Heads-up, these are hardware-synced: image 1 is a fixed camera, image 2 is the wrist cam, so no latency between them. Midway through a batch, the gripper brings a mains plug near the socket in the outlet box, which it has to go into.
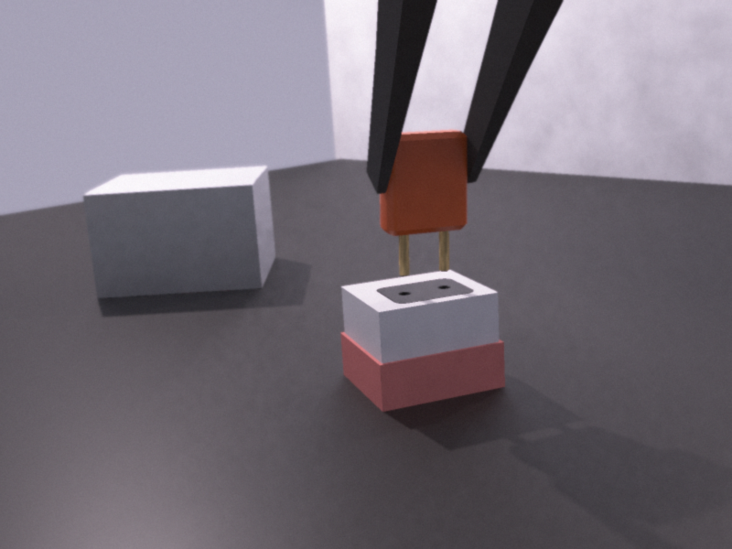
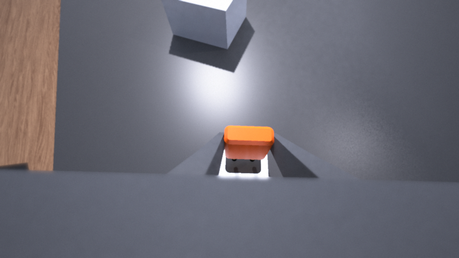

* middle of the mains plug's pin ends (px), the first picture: [424, 273]
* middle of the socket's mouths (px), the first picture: [424, 290]
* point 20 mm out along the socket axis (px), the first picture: [422, 246]
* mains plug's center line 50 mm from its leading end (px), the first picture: [423, 158]
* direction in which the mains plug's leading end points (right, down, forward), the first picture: [0.03, 0.97, 0.23]
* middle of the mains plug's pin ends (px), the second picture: [243, 157]
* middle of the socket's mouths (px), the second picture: [243, 159]
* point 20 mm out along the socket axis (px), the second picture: [243, 153]
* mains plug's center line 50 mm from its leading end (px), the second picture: [248, 139]
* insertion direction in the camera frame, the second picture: [0.03, 0.44, 0.90]
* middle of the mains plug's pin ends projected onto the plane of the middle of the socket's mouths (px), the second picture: [243, 159]
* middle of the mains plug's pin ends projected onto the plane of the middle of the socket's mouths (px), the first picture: [425, 290]
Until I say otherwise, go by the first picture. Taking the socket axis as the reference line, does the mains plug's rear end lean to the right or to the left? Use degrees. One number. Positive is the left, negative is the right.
-2
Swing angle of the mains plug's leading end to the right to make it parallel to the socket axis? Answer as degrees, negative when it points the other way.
2
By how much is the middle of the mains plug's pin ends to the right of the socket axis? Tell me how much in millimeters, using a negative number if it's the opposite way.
0.3
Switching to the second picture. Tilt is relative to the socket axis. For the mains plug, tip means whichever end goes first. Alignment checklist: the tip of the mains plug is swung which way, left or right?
left
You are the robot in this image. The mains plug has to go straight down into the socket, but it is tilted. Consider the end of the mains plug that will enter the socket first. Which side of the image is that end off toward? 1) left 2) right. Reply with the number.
1
